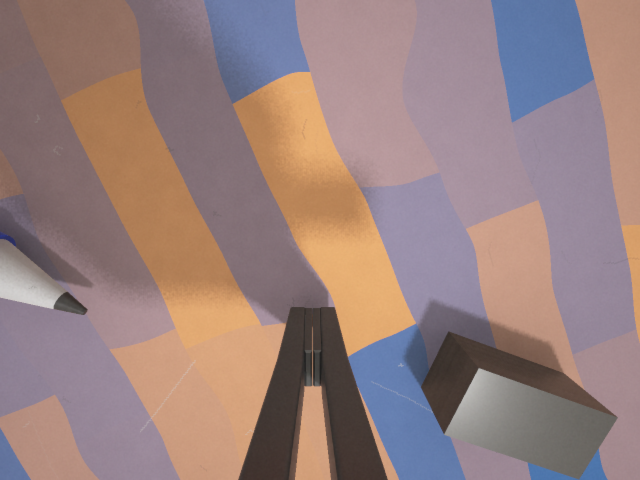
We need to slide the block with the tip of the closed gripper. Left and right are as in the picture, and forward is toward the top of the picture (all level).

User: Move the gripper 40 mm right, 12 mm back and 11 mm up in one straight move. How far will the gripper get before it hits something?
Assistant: About 36 mm
